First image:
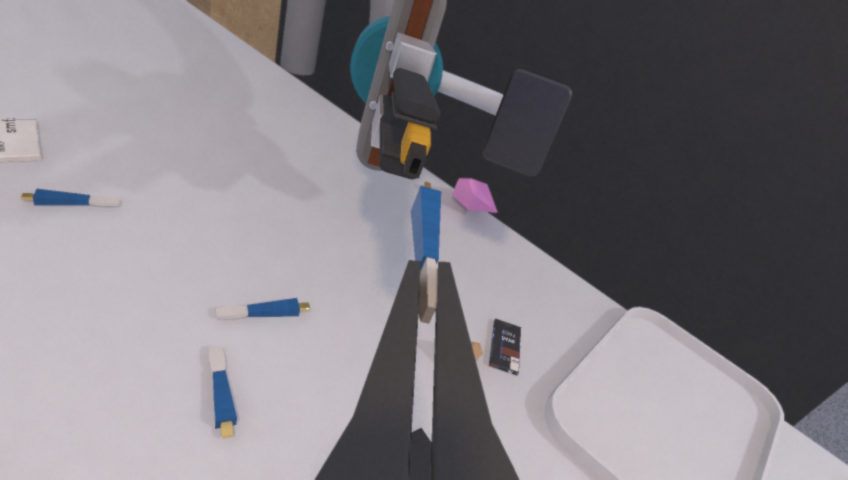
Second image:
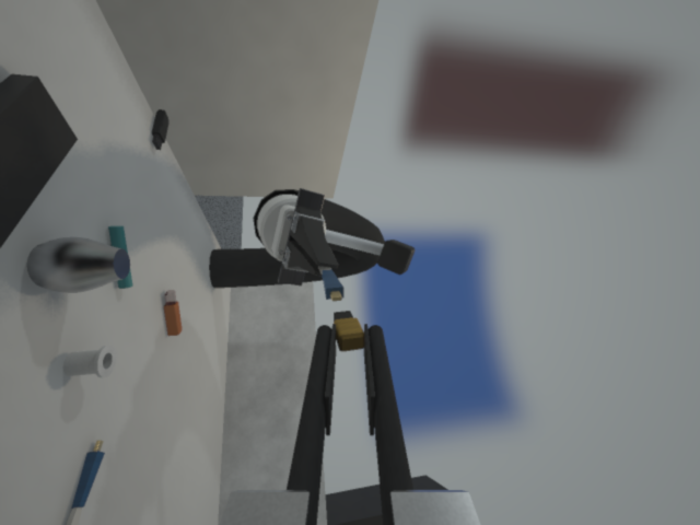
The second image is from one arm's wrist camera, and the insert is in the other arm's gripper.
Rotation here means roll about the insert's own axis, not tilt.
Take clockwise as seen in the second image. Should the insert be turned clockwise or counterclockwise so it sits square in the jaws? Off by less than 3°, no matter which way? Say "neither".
Clockwise
